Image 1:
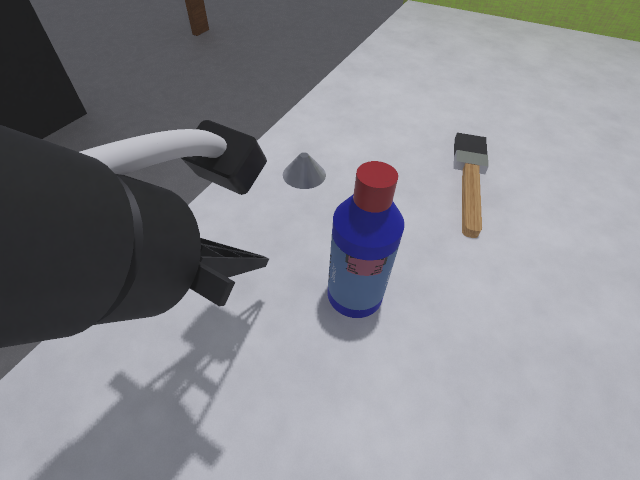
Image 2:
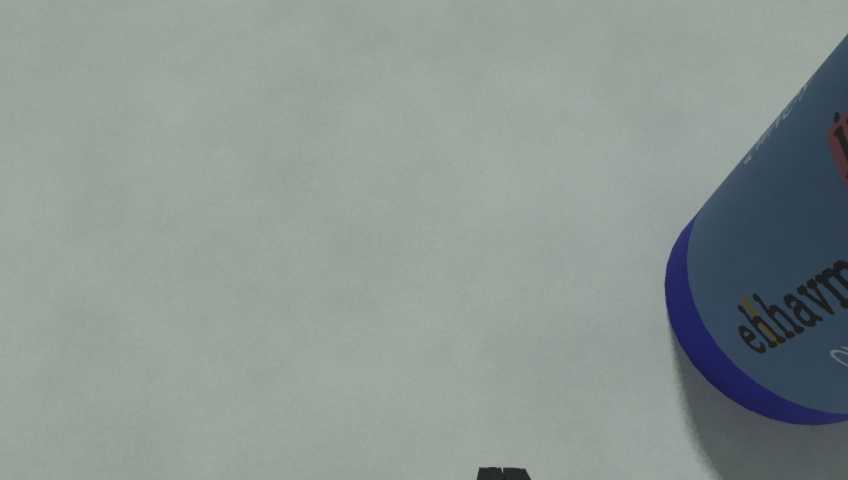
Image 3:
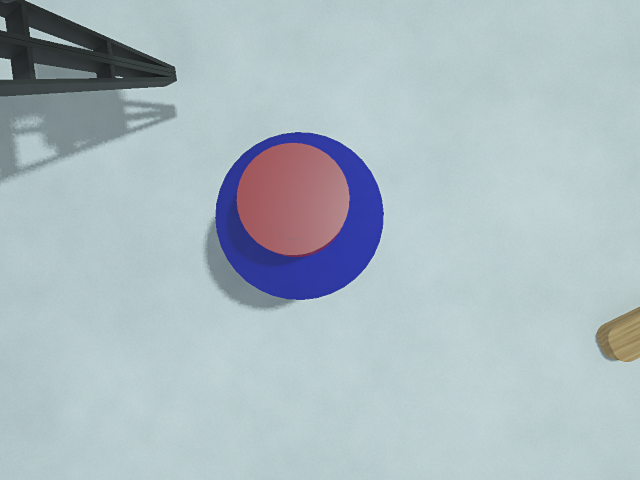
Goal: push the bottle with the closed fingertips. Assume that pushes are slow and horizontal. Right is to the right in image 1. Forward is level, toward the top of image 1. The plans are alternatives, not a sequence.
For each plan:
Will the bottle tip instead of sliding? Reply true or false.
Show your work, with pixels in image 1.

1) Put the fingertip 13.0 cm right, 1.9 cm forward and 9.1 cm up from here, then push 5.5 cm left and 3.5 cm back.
Center of mass: (362, 253)
Path: (439, 165) to (367, 197)
The push is 14.4 cm up, and the edge of the base is 2.7 cm past the center of mass.
Tipping takes table friction over about 0.2, and most tables have more.
Answer: true

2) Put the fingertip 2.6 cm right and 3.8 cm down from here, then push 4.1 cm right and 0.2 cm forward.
Center of mass: (362, 253)
Path: (295, 285) to (338, 284)
The push is 1.5 cm up, and the edge of the base is 2.7 cm past the center of mass.
Tipping takes table friction over about 1.8, and most tables have less.
Answer: false
